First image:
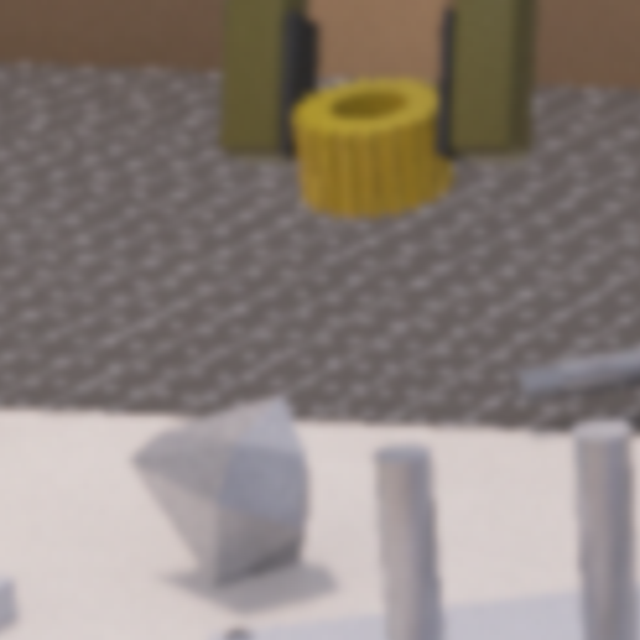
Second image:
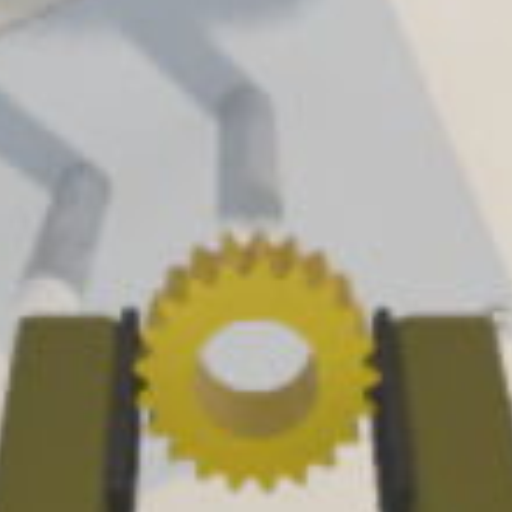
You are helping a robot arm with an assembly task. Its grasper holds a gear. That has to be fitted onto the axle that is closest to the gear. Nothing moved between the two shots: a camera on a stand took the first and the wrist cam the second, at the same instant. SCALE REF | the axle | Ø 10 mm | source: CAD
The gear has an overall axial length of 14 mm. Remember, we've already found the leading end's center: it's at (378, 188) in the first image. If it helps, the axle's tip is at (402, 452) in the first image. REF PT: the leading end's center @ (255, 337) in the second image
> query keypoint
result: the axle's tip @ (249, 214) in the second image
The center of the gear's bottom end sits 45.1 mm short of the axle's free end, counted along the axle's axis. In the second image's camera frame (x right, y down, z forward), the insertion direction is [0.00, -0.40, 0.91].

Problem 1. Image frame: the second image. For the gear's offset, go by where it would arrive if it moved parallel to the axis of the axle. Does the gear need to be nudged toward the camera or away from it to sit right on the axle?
Away from it
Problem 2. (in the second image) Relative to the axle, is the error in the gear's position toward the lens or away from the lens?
Toward the lens
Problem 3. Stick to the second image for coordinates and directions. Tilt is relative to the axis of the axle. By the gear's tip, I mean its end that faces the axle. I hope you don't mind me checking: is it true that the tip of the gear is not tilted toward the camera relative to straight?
Yes
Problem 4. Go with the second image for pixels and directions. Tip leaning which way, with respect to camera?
Away from the camera.
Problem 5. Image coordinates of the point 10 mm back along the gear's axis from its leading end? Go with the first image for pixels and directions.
(372, 129)
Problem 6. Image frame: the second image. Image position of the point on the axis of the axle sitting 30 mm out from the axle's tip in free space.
(253, 301)
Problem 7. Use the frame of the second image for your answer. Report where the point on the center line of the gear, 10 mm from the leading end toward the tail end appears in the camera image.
(255, 367)
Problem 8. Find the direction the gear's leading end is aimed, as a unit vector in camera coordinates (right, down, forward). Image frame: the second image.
[0.01, -0.26, 0.97]
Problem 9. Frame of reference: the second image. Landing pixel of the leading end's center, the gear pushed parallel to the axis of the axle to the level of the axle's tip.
(249, 197)
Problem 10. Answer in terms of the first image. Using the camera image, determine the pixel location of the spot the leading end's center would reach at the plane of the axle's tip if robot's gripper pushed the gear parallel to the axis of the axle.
(397, 457)
